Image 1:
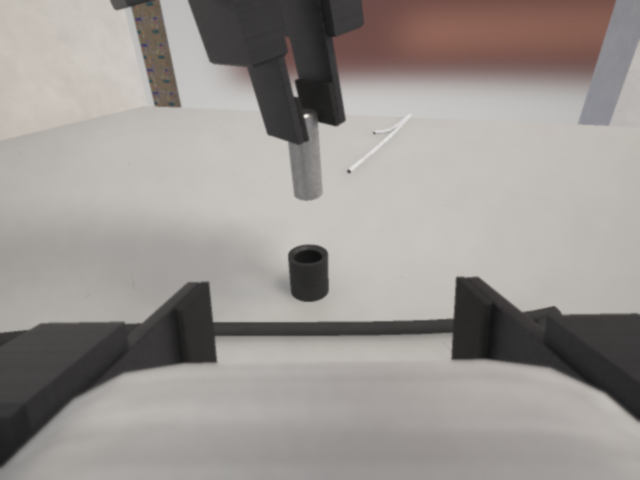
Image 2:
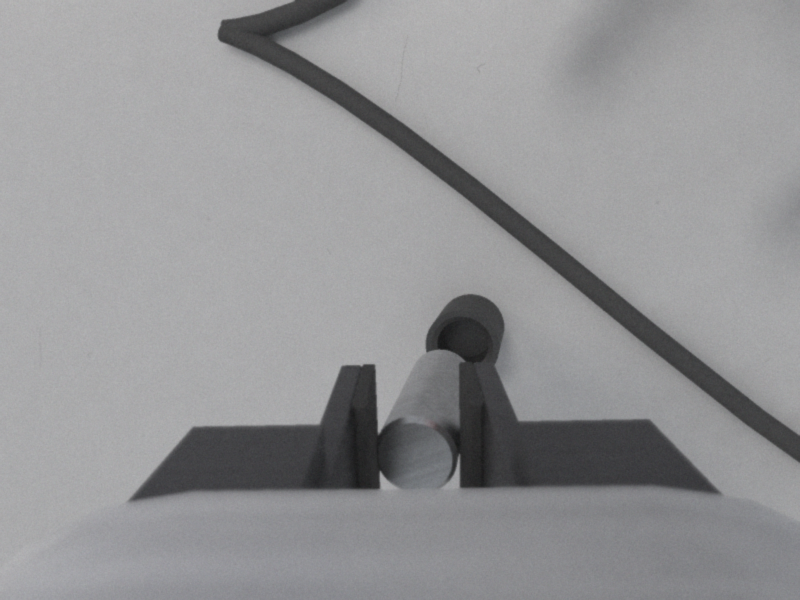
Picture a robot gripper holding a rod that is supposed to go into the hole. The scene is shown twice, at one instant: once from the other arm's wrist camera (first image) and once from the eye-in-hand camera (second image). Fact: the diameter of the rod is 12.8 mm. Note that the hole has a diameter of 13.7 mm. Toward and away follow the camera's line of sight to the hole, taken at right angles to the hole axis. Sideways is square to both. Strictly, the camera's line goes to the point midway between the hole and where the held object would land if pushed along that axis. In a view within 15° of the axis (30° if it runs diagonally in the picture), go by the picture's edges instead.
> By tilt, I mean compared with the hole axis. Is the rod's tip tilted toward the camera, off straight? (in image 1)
No.
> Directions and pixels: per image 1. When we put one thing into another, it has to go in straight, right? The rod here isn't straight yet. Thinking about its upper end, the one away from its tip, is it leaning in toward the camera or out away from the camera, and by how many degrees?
In toward the camera, 2 degrees.
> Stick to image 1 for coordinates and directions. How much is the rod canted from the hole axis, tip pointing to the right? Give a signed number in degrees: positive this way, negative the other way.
+2
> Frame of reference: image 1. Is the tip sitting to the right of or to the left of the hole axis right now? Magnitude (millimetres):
1.6 mm right
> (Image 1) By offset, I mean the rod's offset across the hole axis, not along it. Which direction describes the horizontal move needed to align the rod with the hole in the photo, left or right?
Left
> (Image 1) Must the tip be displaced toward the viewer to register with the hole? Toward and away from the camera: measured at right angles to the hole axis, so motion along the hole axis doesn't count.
No
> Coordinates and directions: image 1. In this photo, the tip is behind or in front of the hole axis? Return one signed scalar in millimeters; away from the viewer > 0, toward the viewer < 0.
-2.4
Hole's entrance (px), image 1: (308, 254)
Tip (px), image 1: (308, 195)
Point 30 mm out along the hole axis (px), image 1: (305, 197)
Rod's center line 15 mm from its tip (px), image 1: (305, 162)
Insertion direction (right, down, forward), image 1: [0.03, 0.87, 0.49]
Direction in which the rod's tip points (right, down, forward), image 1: [0.07, 0.85, 0.53]
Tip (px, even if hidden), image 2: (441, 377)
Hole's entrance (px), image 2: (461, 346)
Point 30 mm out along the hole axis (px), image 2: (443, 386)
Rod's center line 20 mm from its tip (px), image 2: (428, 416)
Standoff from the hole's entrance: 32.0 mm
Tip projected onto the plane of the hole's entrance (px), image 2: (462, 336)
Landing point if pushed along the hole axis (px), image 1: (311, 256)
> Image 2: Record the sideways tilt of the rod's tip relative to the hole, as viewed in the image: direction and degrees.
Left, 3°
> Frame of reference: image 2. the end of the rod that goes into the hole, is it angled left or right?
left
